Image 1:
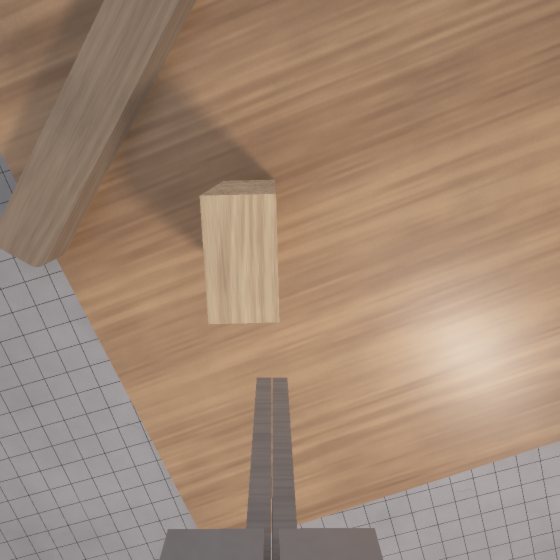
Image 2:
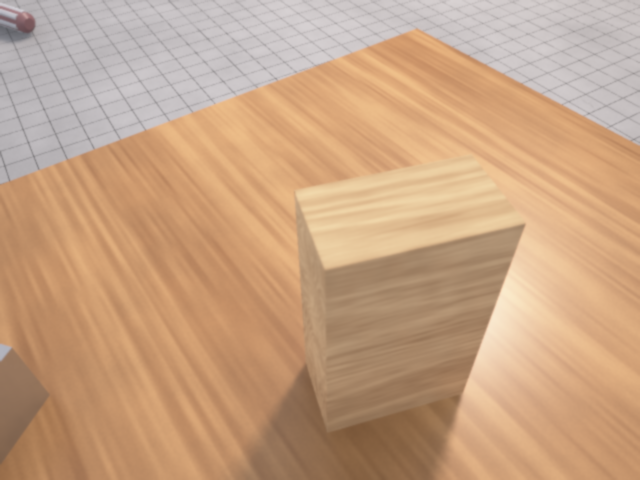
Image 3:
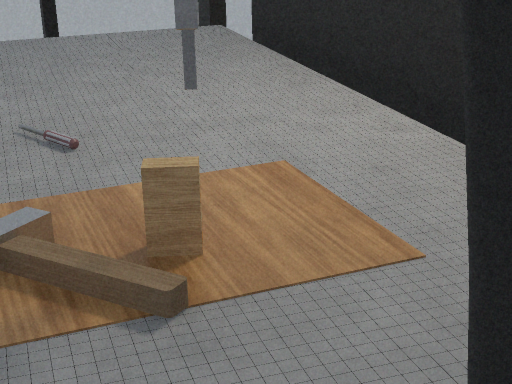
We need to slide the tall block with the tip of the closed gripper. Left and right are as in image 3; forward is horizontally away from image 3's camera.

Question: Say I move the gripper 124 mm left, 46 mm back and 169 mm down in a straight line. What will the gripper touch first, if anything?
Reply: The tall block
